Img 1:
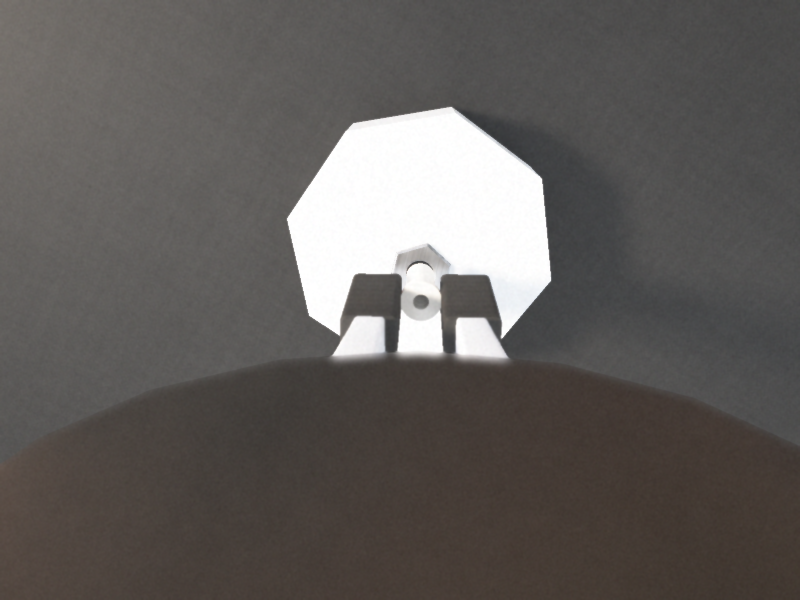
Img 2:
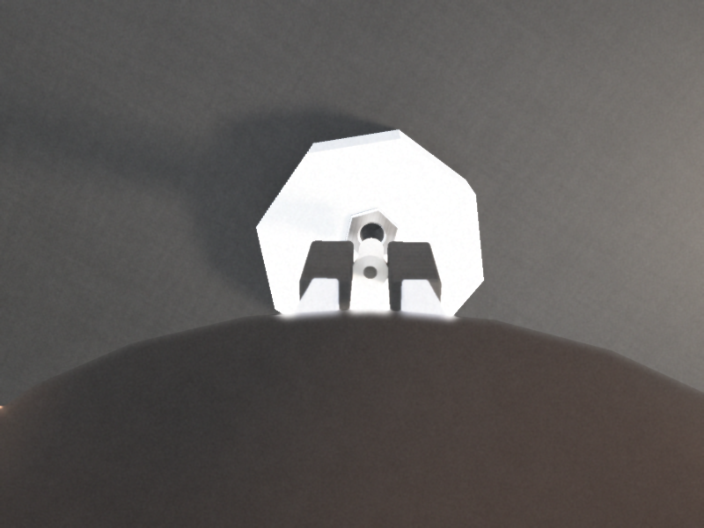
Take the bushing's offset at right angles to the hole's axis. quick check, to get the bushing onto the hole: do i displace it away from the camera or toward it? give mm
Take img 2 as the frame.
toward the camera, 1.8 mm
